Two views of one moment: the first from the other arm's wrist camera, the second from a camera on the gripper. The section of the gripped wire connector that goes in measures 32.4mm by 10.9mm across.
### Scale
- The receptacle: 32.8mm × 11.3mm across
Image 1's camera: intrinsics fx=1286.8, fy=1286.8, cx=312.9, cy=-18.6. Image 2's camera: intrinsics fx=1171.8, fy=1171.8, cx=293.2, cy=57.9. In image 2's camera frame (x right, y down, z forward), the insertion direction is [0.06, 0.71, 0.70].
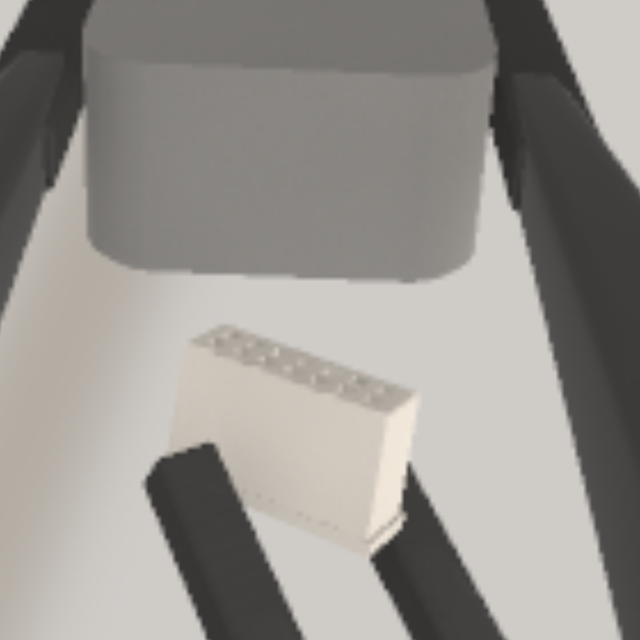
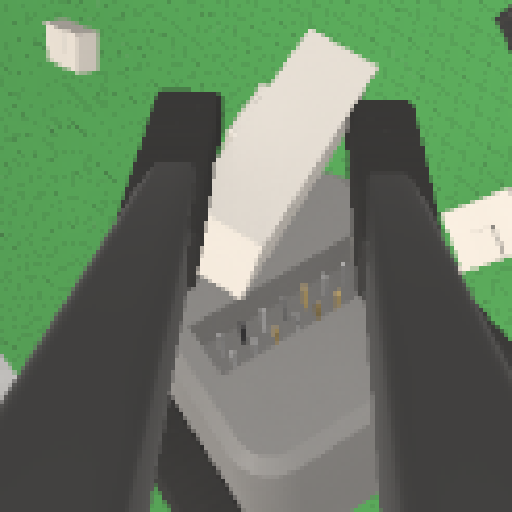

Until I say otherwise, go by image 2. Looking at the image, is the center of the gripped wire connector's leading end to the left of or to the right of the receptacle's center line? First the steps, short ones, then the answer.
Leading end at x=263, y=196, receptacle at x=289, y=302
Gap along the axis ≈ 30.8 mm
Pushed straight in, it lands at x=278, y=310
Its miss has a component of 11.3 px left
Scale that way ≈ 5.94 px/mm
Offset = 11.3 / 5.94 = 1.9 mm
Answer: Left
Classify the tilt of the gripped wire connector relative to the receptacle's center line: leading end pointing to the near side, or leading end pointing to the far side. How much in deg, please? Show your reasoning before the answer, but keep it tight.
Leading end at x=263, y=196
10 mm back along its center line: x=275, y=164
If it were straight, that would be at x=258, y=152
The difference has a component of 11.5 px to the near side
At about 5.31 px/mm, that's 11.5 / 5.31 = 2.2 mm
Its rear end leans asin(2.2 / 10) = 13° that way, so its leading end points to the far side
Answer: Far side, 13°
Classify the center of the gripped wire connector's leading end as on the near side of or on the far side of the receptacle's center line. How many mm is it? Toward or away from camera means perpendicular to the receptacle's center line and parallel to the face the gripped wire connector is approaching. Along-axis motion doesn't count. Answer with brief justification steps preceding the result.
Image 2: leading end at x=263, y=196, receptacle at x=289, y=302
Image 1: leading end at x=300, y=366, receptacle at x=293, y=175
Let g be the gap along the axis, d the offset away from image 2's camera, and s the offset to the right in image 2
s ≈ -1.9 mm
In image 2 it looks 15.9 mm out along the axis: 0.56 g + 0.83 d + 0.01 s = 15.9
In image 1 it looks 26.6 mm out along the axis: 0.86 g - 0.46 d + 0.23 s = 26.6
Solving: g = 30.6 mm, d = -1.5 mm
Answer: Near side, 1.5 mm
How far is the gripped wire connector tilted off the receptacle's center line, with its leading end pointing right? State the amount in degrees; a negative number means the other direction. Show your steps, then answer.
Leading end at x=263, y=196
10 mm back along its center line: x=275, y=164
If it were straight, that would be at x=258, y=152
The difference has a component of 15.9 px right
At about 6.99 px/mm, that's 15.9 / 6.99 = 2.3 mm
Its rear end leans asin(2.3 / 10) = 13° that way, so its leading end points left
Answer: -13
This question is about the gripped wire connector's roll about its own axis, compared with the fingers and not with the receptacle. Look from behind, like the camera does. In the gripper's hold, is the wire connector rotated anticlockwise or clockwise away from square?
It's rotated clockwise by 27 degrees.
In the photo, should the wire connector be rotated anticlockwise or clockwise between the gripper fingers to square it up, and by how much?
It should be rotated 27° anticlockwise between the fingers.
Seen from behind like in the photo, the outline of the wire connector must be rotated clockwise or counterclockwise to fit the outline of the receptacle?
clockwise
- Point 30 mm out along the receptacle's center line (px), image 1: x=284, y=359
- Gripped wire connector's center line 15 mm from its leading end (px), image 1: x=284, y=467
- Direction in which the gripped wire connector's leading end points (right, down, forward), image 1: [0.16, -0.98, -0.09]
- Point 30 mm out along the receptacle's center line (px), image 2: x=276, y=190
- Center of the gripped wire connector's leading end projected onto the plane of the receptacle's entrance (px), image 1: x=311, y=178
